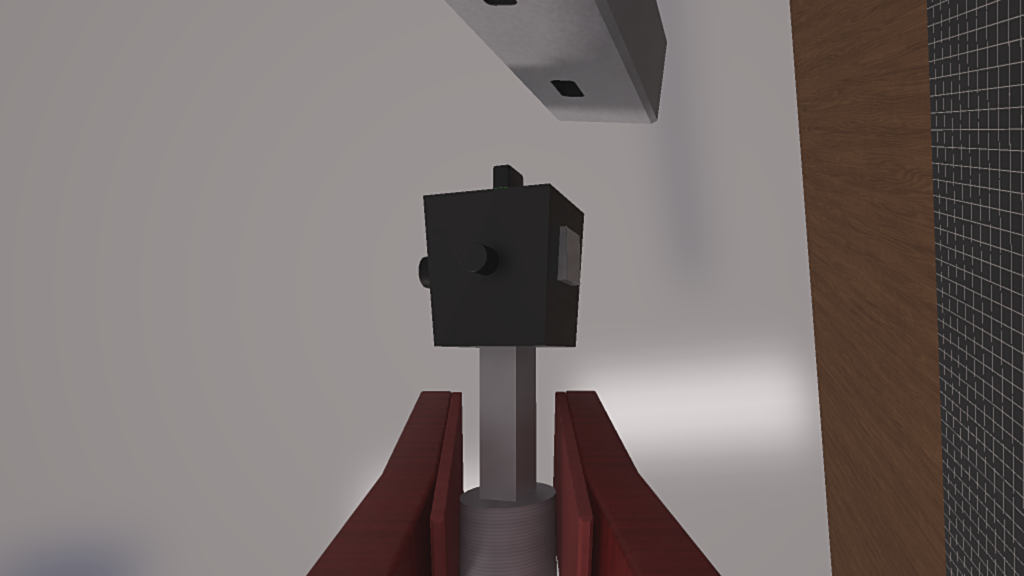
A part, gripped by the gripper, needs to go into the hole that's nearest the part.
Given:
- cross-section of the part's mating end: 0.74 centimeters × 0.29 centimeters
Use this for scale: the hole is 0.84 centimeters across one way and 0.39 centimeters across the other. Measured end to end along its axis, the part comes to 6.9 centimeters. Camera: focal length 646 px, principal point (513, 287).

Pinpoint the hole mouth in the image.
(567, 88)
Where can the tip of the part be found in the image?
(508, 171)
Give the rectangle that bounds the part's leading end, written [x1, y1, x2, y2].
[492, 163, 524, 177]
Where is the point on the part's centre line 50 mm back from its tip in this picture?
(508, 481)
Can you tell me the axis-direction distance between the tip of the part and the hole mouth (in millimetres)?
15 mm
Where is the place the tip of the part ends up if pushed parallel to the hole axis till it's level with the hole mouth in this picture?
(519, 80)
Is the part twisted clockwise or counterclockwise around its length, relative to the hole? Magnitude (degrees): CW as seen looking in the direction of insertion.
counterclockwise, 1.0 deg
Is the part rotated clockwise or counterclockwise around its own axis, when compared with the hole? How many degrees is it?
counterclockwise, 1.0 deg
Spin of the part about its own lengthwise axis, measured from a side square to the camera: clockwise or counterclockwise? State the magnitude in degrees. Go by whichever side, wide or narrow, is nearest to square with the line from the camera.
counterclockwise, 20.2 deg
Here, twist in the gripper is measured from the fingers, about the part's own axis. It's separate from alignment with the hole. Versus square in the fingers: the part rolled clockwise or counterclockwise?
counterclockwise
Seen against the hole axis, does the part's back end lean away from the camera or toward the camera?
toward
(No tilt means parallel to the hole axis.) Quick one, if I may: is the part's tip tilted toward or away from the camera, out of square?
Away
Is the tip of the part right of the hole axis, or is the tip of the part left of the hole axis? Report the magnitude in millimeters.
left, 8 mm
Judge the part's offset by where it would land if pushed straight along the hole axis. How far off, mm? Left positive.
8 mm
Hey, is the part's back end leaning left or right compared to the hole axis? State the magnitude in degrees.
right, 7.1 deg
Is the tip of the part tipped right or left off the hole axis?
left
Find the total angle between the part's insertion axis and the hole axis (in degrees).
9.7 deg
